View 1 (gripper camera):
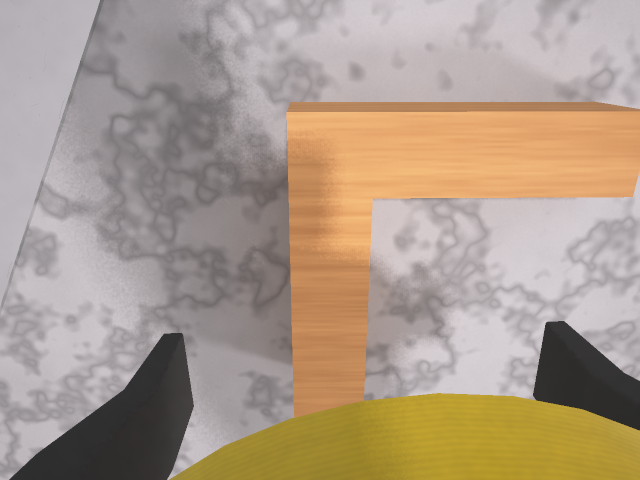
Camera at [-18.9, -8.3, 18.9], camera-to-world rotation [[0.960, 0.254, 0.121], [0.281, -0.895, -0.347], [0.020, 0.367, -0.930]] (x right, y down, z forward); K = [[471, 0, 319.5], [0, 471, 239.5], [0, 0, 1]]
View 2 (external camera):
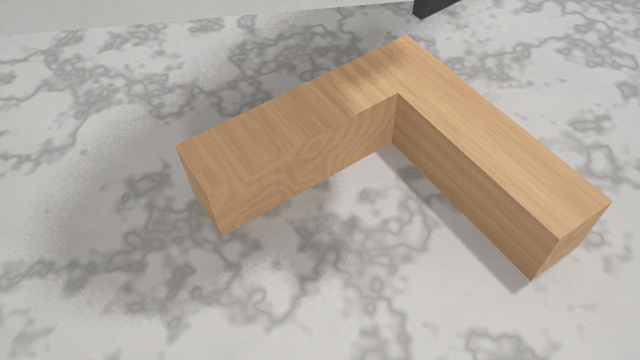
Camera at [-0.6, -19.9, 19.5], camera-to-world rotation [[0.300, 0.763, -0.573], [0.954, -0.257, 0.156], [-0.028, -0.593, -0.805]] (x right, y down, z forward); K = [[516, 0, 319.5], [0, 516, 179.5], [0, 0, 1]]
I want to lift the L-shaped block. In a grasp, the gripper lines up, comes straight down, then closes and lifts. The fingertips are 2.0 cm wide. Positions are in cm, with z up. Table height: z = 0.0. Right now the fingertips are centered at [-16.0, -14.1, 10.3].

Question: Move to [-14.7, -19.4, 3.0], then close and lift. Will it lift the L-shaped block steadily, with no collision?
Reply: Yes

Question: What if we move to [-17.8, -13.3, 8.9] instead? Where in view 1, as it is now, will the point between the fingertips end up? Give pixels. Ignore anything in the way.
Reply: [295, 286]

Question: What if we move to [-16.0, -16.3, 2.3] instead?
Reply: [325, 285]

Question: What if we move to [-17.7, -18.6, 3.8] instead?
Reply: [263, 346]

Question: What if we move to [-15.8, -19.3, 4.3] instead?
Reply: [308, 379]
